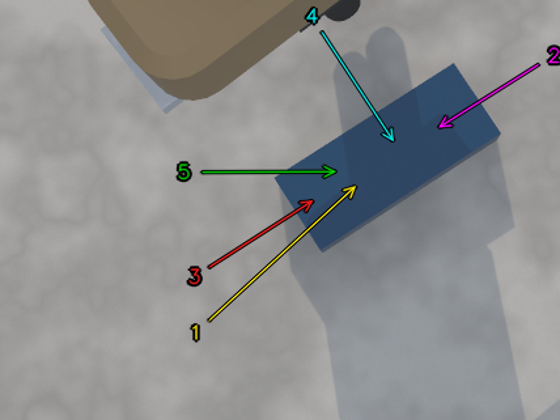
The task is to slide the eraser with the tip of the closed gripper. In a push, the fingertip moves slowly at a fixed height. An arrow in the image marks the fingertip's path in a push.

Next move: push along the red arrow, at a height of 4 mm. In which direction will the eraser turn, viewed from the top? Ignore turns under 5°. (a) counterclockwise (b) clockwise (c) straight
c
